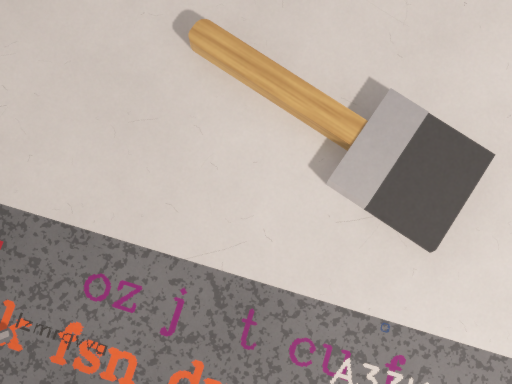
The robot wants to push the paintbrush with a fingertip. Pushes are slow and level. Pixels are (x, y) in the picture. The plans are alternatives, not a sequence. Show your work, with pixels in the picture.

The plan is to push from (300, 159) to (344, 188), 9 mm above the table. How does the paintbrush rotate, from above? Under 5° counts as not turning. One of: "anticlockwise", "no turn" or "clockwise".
Center of mass: (362, 138)
Looking along the push, its line passes 32 mm right of the center of mass.
Pushing on the right turns it counterclockwise.
Answer: anticlockwise

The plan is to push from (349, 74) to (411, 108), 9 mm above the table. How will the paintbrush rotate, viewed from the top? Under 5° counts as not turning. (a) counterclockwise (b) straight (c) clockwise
Center of mass: (362, 138)
Looking along the push, its line passes 30 mm left of the center of mass.
Pushing on the left turns it clockwise.
Answer: c

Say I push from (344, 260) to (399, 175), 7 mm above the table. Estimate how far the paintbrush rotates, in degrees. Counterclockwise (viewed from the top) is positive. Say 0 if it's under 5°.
Center of mass: (362, 138)
Looking along the push, its line passes 30 mm right of the center of mass.
Pushing on the right turns it counterclockwise.
Answer: 15

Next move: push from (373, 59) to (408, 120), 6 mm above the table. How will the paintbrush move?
Center of mass: (362, 138)
Looking along the push, its line passes 30 mm left of the center of mass.
Pushing on the left turns it clockwise.
Answer: It slides, and turns clockwise by about 15° (seen from above).

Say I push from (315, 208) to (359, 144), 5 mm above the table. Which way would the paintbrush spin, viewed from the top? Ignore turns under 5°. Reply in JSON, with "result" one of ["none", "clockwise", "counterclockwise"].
Center of mass: (362, 138)
The line of the push goes through the center of mass.
That leaves almost no lever to turn it.
Answer: {"result": "none"}

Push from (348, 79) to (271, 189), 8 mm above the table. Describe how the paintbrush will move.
Center of mass: (362, 138)
Looking along the push, its line passes 27 mm right of the center of mass.
Pushing on the right turns it counterclockwise.
Answer: It slides, and turns counterclockwise by about 45° (seen from above).

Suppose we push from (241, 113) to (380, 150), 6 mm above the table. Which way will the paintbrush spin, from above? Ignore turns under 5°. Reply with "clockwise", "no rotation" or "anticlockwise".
Center of mass: (362, 138)
Looking along the push, its line passes 4 mm right of the center of mass.
That leaves almost no lever to turn it.
Answer: no rotation

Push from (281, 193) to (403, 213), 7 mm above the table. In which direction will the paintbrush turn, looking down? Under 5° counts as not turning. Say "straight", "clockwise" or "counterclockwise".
Center of mass: (362, 138)
Looking along the push, its line passes 41 mm right of the center of mass.
Pushing on the right turns it counterclockwise.
Answer: counterclockwise
